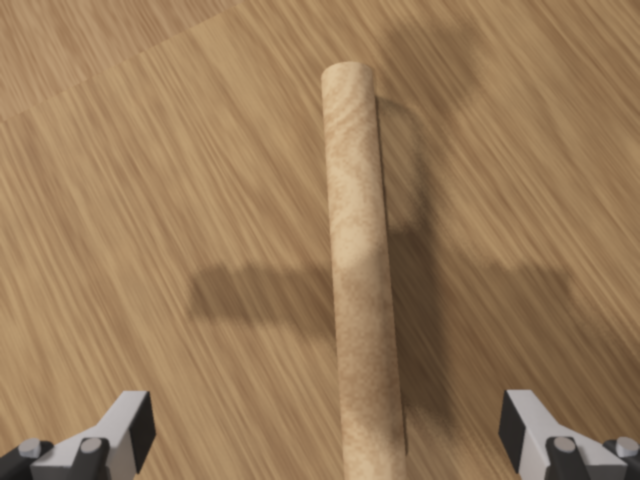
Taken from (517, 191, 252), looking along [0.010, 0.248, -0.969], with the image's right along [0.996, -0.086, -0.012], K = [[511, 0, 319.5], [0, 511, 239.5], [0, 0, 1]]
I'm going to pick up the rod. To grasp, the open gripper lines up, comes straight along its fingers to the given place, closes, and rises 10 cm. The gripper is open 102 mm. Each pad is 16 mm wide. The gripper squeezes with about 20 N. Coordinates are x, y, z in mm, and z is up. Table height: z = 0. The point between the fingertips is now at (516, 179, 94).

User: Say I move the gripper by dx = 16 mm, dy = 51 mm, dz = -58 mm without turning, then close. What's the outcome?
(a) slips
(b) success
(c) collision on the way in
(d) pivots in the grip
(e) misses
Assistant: e

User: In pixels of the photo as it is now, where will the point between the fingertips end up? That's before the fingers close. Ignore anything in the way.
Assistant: (351, 273)
